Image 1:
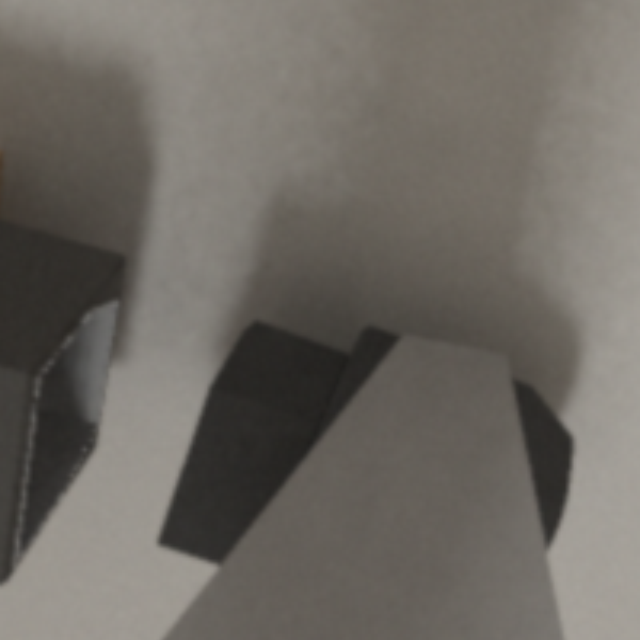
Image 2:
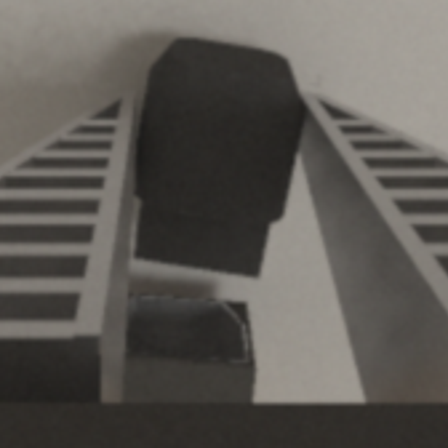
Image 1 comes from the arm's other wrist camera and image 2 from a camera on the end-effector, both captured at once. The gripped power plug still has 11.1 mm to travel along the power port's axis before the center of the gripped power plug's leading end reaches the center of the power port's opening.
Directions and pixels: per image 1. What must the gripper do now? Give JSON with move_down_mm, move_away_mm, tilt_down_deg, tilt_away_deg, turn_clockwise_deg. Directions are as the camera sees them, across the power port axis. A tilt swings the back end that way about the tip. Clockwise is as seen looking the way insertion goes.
{"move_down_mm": 3.2, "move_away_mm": -6.1, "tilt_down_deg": -4, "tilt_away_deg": -3, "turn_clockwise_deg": 0}
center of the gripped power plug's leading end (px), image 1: (210, 417)
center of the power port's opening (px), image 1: (69, 416)
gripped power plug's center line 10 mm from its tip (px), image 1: (306, 451)
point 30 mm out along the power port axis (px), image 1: (385, 501)
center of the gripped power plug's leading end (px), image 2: (195, 246)
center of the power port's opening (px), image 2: (178, 326)
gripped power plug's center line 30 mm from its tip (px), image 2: (226, 84)
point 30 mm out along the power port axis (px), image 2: (194, 159)
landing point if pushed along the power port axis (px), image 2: (189, 304)
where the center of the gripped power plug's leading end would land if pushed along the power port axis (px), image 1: (99, 387)
